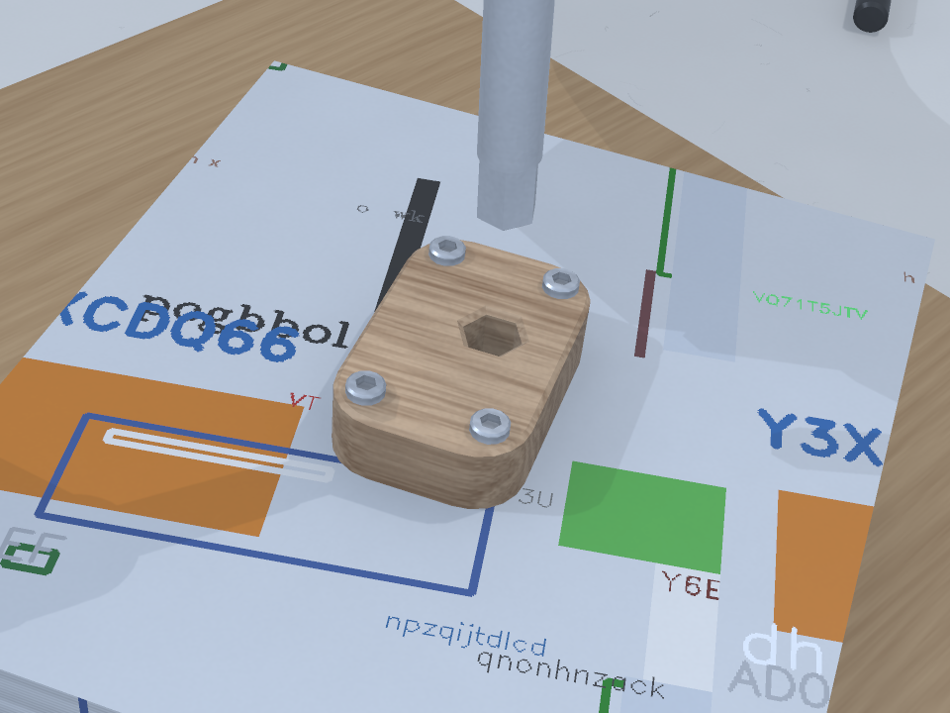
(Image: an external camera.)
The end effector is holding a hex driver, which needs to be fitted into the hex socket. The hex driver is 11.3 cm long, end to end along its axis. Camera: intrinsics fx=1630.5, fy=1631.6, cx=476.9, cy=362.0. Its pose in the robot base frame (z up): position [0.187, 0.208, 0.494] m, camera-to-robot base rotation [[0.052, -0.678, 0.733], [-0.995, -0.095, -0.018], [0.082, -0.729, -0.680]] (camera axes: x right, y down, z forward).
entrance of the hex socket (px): (492, 330)
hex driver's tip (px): (506, 213)
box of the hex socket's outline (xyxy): [464, 311, 521, 351]
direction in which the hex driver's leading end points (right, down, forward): [-0.04, 0.72, 0.69]
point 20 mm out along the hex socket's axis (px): (505, 225)
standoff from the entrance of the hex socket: 2.89 cm
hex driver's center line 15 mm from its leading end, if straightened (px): (517, 120)
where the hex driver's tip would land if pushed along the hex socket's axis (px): (487, 370)
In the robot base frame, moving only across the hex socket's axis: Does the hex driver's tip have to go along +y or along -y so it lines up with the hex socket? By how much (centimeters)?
0.04 cm -y
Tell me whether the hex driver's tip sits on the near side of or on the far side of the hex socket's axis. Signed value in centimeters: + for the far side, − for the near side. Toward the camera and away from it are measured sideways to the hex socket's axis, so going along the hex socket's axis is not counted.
-0.88
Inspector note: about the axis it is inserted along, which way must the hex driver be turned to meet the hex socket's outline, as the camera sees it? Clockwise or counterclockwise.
counterclockwise
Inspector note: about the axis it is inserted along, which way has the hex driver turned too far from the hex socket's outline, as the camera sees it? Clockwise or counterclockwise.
clockwise
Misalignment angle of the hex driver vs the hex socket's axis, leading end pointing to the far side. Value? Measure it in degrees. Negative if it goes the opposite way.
1.2
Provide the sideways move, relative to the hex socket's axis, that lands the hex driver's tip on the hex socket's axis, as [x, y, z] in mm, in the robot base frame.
[8.8, -0.4, 0.0]
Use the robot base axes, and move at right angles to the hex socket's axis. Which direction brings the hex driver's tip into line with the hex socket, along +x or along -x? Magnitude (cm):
0.88 cm +x
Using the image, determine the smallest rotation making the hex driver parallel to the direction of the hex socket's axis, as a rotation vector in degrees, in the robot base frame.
[3, 1, 0]
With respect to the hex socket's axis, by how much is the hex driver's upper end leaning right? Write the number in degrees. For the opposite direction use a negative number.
-2.5
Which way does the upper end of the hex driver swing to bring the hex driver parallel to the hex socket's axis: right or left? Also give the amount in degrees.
2.5 deg right
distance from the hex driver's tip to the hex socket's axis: 0.88 cm
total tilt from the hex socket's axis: 2.8 deg
